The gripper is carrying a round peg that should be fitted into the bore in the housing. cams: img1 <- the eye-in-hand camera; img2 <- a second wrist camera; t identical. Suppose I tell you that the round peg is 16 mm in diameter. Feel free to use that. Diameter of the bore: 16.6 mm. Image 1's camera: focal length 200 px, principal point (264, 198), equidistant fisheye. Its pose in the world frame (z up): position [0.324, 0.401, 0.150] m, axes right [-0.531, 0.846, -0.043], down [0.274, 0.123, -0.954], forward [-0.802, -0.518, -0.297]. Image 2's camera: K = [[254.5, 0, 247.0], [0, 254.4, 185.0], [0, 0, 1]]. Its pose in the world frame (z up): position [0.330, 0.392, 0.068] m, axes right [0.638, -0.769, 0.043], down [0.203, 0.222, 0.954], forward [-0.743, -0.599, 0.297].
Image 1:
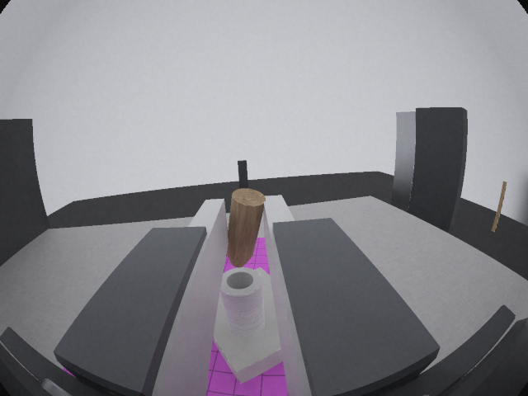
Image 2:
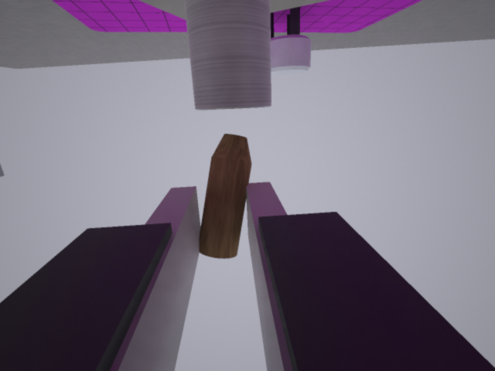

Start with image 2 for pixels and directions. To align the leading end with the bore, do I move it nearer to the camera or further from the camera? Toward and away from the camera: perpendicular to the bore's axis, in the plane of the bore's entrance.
nearer
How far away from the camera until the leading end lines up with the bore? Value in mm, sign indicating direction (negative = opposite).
-5.0
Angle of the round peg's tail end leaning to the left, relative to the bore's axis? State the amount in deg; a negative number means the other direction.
+12.3
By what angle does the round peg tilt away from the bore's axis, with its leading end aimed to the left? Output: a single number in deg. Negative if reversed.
-12.3
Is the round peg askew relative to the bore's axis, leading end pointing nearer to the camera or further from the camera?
further
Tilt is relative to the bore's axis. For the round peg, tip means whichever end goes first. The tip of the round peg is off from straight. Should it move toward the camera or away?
toward
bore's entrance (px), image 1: (239, 280)
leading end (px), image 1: (238, 261)
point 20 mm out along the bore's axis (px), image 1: (236, 253)
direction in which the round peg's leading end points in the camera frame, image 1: [-0.19, 0.85, 0.49]
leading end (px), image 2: (235, 136)
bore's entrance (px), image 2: (233, 108)
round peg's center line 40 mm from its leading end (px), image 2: (219, 236)
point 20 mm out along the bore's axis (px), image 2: (236, 163)
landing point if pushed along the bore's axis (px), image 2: (233, 108)
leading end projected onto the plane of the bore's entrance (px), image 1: (239, 275)
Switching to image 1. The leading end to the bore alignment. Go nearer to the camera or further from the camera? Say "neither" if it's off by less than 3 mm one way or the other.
nearer
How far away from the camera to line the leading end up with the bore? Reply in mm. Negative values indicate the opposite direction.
-5.0
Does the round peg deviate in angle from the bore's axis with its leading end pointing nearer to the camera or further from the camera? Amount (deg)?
further, 14.8 degrees
